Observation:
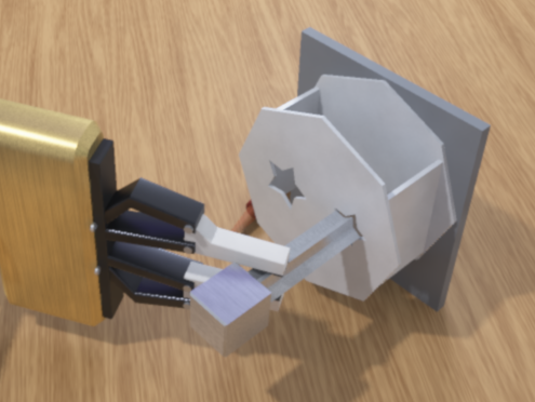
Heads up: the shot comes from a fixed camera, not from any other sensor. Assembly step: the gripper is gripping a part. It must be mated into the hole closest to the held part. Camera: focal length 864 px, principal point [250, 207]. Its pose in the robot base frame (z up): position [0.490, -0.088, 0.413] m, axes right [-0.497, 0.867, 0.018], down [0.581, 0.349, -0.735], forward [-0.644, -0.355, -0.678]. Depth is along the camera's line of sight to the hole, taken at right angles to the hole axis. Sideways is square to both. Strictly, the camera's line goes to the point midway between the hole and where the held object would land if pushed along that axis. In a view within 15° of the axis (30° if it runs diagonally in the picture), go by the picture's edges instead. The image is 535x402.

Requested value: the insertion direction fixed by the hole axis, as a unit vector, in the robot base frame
[-0.96, 0.29, 0.00]
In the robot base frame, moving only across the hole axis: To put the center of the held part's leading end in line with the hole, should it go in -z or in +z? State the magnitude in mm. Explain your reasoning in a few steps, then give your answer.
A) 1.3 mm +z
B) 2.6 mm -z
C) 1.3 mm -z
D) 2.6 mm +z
Move down in the image ≈ 1.0 mm, along [0.24, 0.81, -0.54]
Move away from the camera ≈ 2.5 mm, along [-0.16, -0.51, -0.84]
z: 1.0 × -0.54 + 2.5 × -0.84 = -2.6 mm
Final answer: B
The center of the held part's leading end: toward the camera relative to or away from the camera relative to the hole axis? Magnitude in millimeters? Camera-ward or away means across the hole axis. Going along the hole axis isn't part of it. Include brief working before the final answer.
Tip at [345, 226], hole at [347, 227]
Gap along the axis ≈ 2.4 mm
Pushed straight in, it lands at [348, 224]
Its miss has a component of 2.6 px toward the camera
Scale that way ≈ 1.05 px/mm
Offset = 2.6 / 1.05 = 2.5 mm
Final answer: Toward, 2.5 mm
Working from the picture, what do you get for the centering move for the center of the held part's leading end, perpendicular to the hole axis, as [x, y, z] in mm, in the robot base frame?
[-0.1, -0.4, -2.6]
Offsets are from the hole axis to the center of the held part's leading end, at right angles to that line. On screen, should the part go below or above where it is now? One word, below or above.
below
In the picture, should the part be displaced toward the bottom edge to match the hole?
Yes
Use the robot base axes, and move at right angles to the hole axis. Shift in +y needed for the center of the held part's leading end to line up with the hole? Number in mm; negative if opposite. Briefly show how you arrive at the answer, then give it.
Move down in the image ≈ 1.0 mm, along [0.24, 0.81, -0.54]
Move away from the camera ≈ 2.5 mm, along [-0.16, -0.51, -0.84]
y: 1.0 × 0.81 + 2.5 × -0.51 = -0.5 mm
Final answer: -0.5
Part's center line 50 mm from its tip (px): [282, 272]
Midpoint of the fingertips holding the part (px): [283, 280]
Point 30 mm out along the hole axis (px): [310, 253]
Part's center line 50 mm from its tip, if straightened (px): [281, 271]
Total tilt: 1°
